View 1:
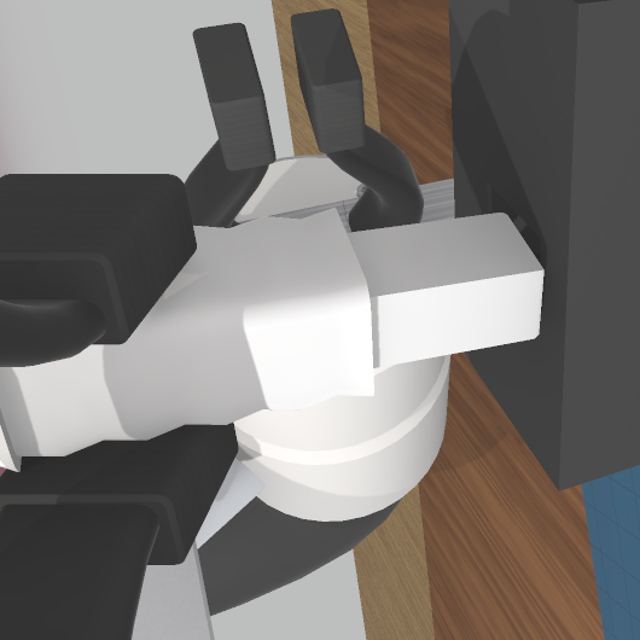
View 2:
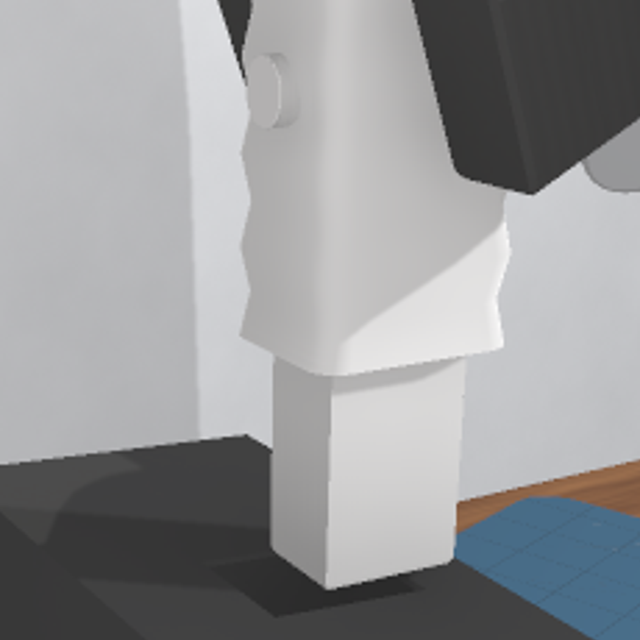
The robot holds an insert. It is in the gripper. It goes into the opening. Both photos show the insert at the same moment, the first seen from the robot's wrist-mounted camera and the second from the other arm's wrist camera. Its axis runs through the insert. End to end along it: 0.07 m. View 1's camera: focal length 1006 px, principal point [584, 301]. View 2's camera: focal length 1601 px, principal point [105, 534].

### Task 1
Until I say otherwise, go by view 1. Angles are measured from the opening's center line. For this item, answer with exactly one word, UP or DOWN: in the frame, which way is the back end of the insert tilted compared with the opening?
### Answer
UP
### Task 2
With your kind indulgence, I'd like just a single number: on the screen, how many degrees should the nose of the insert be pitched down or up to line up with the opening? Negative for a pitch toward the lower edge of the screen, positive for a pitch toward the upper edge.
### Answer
+4°
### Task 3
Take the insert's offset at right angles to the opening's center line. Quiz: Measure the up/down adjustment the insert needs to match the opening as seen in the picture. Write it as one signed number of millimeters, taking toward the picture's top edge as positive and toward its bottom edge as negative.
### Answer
+3 mm
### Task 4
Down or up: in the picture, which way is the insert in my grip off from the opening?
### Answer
down
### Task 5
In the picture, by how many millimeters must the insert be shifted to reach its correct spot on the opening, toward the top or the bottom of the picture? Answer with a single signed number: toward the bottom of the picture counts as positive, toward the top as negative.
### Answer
-3 mm
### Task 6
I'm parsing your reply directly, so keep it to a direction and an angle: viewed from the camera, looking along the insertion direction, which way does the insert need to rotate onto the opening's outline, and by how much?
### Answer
counterclockwise 3°
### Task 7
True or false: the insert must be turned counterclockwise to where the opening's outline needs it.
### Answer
True
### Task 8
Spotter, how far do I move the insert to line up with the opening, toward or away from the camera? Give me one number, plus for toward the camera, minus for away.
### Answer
-5 mm
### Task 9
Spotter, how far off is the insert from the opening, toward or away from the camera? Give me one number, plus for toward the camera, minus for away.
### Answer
+5 mm
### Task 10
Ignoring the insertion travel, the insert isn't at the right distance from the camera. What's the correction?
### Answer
Move it farther from the camera.
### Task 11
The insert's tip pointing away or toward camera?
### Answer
toward
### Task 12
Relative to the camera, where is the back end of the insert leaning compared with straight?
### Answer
Away from the camera
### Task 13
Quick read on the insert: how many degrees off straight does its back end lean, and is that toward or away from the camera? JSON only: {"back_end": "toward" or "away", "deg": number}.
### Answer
{"back_end": "away", "deg": 3}
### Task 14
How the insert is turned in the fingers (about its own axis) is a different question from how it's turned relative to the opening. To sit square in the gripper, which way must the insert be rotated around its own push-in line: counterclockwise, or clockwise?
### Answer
It must be rotated counterclockwise, by 8 degrees.
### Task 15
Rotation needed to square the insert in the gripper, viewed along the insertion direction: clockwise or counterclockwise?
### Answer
Counterclockwise
